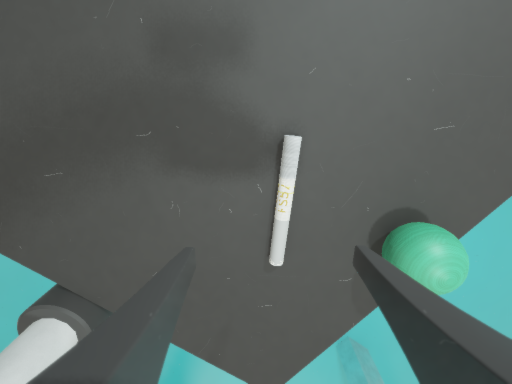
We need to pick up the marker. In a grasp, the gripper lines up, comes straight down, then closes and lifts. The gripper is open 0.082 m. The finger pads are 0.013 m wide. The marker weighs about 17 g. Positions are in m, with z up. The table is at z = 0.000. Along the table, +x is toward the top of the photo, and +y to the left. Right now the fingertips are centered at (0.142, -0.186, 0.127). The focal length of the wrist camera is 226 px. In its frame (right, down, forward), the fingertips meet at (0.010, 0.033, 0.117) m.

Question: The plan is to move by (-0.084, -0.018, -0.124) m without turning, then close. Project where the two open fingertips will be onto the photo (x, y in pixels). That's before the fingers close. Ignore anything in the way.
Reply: (244, 255) and (315, 254)

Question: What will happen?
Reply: It's held firmly, and lifts cleanly.
